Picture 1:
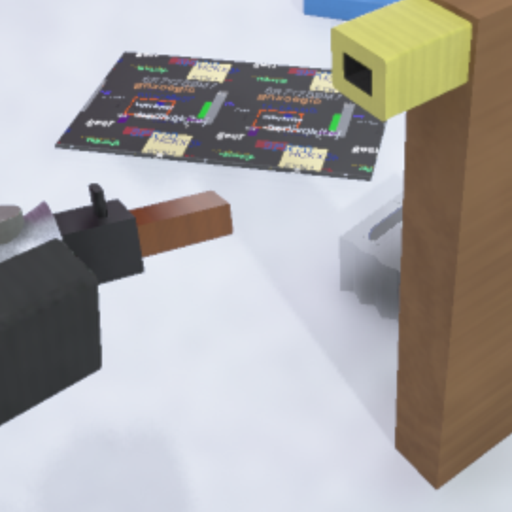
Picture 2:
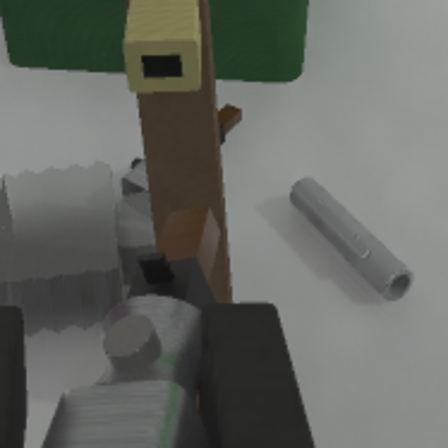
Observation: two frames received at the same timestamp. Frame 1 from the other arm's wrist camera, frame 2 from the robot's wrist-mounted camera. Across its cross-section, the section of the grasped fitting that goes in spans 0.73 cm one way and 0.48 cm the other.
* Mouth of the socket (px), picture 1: (357, 74)
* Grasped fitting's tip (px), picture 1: (223, 211)
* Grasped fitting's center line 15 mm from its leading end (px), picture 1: (124, 236)
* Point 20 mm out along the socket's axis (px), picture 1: (254, 118)
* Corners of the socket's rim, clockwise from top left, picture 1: (342, 51), (372, 70), (372, 97), (343, 78)
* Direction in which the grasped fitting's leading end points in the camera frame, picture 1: [0.87, -0.23, 0.43]
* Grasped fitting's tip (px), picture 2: (194, 221)
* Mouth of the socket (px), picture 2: (162, 66)
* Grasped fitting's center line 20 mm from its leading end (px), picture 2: (168, 316)
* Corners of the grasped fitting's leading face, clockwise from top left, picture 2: (168, 212), (209, 205), (220, 230), (179, 237)
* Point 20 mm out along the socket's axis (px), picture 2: (157, 134)
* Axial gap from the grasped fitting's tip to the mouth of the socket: 30 mm
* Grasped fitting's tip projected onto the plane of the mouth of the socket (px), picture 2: (195, 104)
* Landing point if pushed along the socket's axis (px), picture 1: (379, 136)
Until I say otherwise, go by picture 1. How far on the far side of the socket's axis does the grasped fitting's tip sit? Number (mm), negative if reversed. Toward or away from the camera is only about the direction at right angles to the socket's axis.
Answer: 2
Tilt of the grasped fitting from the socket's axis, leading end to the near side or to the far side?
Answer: Near side
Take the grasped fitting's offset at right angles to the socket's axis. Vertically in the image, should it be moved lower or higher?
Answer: Higher
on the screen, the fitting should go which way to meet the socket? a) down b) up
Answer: b
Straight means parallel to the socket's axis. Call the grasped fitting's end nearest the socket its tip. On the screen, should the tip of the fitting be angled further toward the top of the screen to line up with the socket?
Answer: Yes
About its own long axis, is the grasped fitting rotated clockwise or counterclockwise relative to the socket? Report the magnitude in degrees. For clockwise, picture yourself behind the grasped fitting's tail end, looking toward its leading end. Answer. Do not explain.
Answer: 18° counterclockwise
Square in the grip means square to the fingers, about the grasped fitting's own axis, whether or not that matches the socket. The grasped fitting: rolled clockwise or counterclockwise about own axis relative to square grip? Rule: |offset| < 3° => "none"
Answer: Counterclockwise
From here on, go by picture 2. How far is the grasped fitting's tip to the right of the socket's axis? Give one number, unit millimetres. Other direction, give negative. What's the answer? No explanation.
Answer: 7
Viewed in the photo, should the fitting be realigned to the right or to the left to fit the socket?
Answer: Left
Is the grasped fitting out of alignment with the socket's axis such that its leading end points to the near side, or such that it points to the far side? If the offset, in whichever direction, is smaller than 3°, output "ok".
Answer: Far side
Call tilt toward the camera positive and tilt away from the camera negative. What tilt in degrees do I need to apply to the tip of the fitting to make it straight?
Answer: +5°
